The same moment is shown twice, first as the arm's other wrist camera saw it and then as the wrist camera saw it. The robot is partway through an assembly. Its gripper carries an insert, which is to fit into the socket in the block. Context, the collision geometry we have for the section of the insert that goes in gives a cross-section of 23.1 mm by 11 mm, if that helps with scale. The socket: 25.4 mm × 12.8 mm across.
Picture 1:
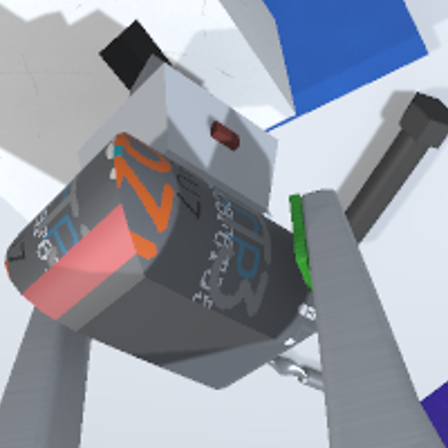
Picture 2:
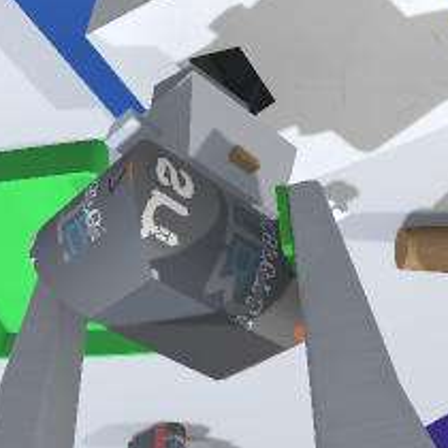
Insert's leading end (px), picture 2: (205, 96)
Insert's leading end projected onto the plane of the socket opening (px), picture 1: (175, 76)
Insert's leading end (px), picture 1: (175, 94)
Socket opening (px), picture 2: (235, 84)
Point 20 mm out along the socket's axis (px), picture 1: (141, 123)
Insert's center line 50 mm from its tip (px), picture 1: (181, 263)
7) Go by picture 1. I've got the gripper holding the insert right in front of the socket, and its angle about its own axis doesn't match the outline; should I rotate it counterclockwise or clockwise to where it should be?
Rotate it 17° clockwise.
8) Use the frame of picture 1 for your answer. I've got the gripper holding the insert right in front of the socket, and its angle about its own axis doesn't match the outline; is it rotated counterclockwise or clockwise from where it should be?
It's rotated 17° counterclockwise from where it should be.
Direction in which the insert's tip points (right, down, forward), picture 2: [0.06, -0.66, 0.75]
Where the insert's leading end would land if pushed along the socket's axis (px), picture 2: (206, 78)
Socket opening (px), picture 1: (144, 70)
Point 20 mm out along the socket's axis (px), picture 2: (236, 137)
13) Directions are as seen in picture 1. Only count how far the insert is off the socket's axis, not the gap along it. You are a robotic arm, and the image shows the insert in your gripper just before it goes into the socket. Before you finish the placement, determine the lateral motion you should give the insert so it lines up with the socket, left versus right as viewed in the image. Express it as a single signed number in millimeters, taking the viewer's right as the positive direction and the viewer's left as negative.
-7.4 mm
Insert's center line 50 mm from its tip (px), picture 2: (193, 261)
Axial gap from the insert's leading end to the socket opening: 7.4 mm
